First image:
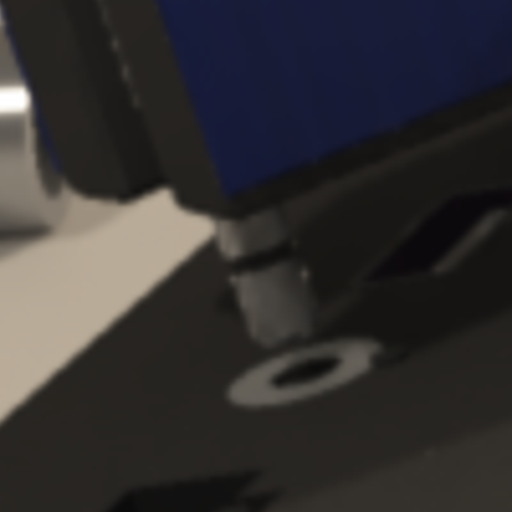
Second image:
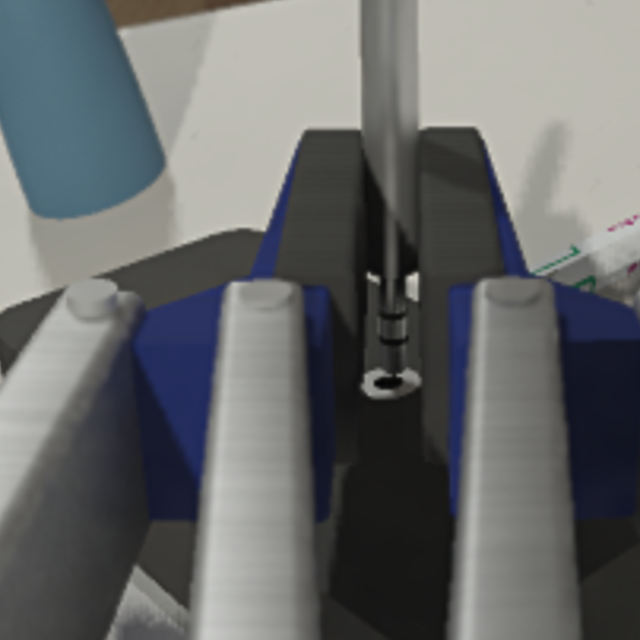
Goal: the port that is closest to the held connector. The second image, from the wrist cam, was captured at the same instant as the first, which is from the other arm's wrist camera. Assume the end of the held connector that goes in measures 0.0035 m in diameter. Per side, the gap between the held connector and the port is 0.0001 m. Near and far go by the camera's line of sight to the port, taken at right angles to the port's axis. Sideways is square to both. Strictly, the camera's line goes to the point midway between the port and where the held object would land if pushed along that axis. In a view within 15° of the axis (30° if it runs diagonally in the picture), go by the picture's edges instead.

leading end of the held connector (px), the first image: (290, 337)
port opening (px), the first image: (305, 372)
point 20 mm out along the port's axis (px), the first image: (191, 10)
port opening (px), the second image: (388, 382)
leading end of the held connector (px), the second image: (394, 370)
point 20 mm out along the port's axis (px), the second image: (373, 235)
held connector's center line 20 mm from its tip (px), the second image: (391, 220)
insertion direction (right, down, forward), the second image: [0.09, 0.96, 0.28]
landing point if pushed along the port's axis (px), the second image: (395, 382)
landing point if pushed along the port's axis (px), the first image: (301, 369)
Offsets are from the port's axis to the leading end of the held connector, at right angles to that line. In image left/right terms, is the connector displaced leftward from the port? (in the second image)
No
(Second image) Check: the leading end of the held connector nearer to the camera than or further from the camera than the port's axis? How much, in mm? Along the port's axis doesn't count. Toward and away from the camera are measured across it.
0.2 mm nearer
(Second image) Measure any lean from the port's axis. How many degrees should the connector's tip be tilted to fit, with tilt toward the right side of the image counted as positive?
4°
